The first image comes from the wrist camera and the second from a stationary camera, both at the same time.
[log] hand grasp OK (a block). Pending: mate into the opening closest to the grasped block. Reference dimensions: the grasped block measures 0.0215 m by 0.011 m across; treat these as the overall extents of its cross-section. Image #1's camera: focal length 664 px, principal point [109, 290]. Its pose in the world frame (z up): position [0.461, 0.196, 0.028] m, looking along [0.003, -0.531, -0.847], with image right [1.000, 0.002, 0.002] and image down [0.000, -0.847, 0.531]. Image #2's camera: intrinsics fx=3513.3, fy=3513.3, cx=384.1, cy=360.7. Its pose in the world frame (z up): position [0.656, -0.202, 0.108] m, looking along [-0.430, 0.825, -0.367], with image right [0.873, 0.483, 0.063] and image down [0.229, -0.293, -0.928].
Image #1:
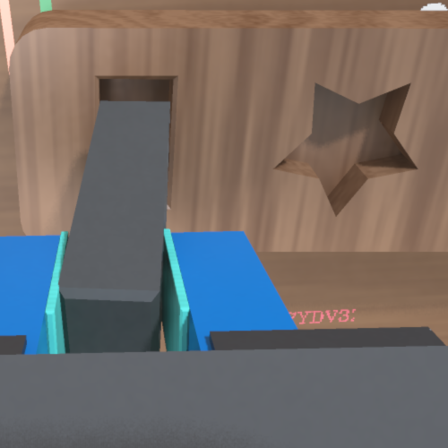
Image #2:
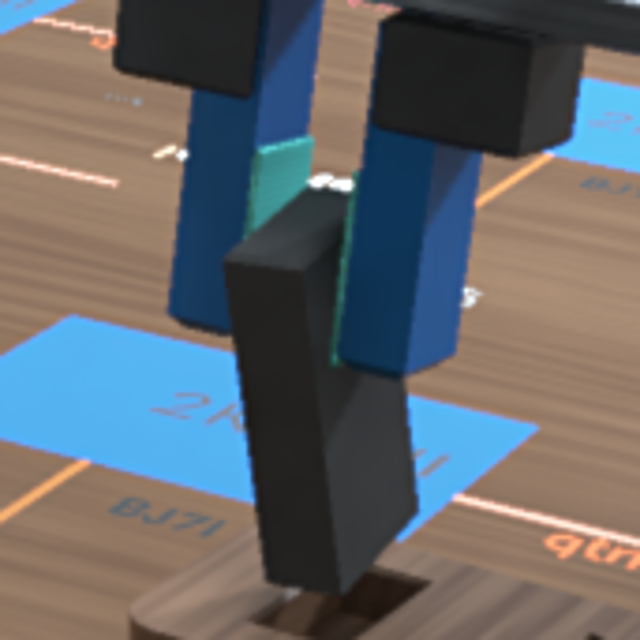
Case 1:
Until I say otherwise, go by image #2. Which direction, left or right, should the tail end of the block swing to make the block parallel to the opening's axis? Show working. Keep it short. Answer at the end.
Tip at [344, 552]
30 mm back along its center line: [318, 342]
If it were straight, that would be at [358, 332]
The difference has a component of 38.9 px left
At about 8.12 px/mm, that's 38.9 / 8.12 = 4.8 mm
Its tail end leans asin(4.8 / 30) = 9° that way, so its tip points right
So: right
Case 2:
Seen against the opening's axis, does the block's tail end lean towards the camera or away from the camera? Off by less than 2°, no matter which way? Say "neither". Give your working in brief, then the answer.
If it were straight, the block would be seen about 65° from end-on
It's seen about 60° from end-on
Its tail end leans 65 - 60 = 5° towards the camera, so its tip points away from the camera
So: towards
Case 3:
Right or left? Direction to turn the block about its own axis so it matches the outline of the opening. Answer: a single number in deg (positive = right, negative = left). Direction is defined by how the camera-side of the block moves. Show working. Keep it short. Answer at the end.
Across its tip, its midline runs from [312, 547] to [376, 558]
Matched to the opening, that would run from [312, 546] to [376, 558]
So it's rolled about 2° right
So: -2
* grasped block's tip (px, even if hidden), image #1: [135, 158]
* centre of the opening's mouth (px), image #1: [134, 146]
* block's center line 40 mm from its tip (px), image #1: [115, 324]
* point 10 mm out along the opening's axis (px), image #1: [137, 167]
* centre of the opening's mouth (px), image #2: [341, 601]
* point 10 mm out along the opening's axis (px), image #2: [345, 529]
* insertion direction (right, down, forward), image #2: [-0.06, 0.93, 0.37]
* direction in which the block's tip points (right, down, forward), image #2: [0.10, 0.89, 0.45]
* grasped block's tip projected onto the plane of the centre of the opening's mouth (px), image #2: [341, 600]
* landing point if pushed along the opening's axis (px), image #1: [134, 145]
